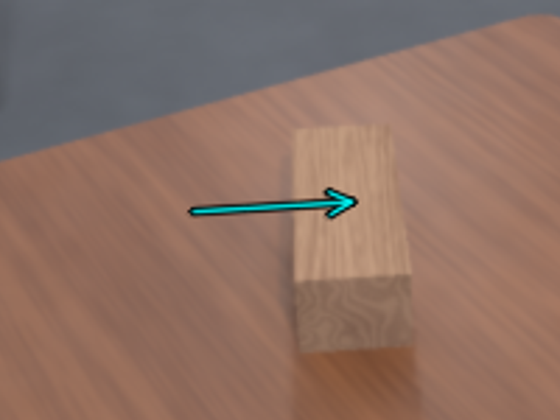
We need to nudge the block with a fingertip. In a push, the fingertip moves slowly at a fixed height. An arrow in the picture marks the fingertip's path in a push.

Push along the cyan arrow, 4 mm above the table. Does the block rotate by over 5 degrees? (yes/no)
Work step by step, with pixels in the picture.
The push goes from (193, 211) to (351, 202).
In the picture, it goes mostly right.
The center of mass is at (348, 230). Projected to the push's height, it's at (350, 252).
The push's line passes above the center of mass.
Pushing right, above the center of mass, turns it clockwise.
Answer: yes
